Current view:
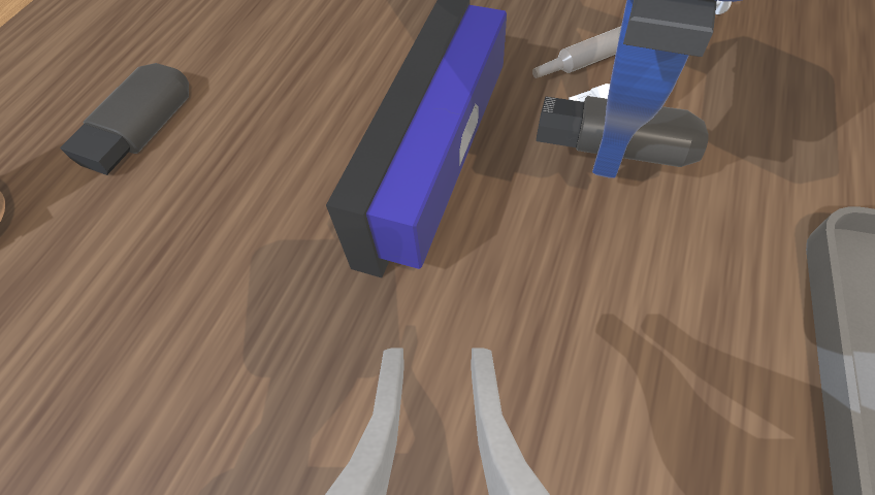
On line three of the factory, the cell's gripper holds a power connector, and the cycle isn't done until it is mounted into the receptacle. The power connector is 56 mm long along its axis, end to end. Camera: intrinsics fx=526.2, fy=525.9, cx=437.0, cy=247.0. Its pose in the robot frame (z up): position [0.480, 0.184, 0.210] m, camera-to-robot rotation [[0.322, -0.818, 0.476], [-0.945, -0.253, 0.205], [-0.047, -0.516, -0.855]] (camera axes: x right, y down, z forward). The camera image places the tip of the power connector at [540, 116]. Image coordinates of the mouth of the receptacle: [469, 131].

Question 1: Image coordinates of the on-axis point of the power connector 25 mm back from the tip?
[609, 127]

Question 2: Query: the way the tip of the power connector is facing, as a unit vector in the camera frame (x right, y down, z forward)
[-0.97, -0.19, 0.17]

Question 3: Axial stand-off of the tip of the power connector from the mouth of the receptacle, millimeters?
24 mm

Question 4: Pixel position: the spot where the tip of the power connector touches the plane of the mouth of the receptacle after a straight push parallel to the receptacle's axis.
[479, 104]

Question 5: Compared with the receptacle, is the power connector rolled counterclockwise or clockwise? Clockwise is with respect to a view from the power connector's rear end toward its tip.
clockwise

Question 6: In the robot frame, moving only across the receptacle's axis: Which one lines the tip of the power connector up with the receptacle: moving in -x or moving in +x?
-x

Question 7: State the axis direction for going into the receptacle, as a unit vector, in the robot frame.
[0.00, 1.00, 0.00]

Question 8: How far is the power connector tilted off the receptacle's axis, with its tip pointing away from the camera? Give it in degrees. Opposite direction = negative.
-2.8

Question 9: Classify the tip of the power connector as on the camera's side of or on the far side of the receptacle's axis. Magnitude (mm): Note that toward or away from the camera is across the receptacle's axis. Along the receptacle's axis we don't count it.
far side, 9 mm

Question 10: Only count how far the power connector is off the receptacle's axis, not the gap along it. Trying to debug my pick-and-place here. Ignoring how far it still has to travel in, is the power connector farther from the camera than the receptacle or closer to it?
Farther

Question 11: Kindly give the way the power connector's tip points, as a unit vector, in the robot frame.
[-0.07, 1.00, 0.00]

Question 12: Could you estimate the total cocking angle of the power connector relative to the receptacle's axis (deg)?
4.1°
